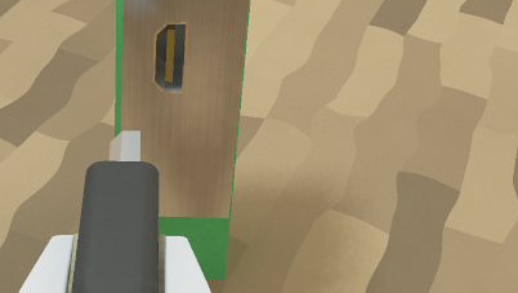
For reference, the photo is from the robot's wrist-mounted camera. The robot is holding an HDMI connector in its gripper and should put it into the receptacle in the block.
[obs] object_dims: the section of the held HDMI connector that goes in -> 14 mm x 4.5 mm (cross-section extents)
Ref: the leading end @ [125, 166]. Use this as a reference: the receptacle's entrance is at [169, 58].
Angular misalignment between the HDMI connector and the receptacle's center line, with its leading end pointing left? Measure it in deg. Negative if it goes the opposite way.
0

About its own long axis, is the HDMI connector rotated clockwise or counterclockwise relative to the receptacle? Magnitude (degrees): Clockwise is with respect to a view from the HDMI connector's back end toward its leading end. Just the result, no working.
Counterclockwise, 1 deg

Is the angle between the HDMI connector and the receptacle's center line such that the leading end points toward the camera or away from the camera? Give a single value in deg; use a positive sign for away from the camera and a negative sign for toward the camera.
1

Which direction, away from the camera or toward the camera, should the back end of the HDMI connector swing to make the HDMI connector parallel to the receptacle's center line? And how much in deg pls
Away, 1 deg

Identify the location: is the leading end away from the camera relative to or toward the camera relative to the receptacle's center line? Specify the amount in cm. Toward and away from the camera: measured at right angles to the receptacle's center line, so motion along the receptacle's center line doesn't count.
Away, 0.09 cm

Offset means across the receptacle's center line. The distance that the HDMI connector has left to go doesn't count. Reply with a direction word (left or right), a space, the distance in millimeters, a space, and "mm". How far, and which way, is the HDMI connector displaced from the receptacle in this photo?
left 6.7 mm

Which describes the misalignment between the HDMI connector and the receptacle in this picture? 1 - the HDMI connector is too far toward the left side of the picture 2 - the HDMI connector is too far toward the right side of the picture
1
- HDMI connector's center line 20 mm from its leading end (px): [119, 263]
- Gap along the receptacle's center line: 2.80 cm
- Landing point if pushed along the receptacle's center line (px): [132, 61]
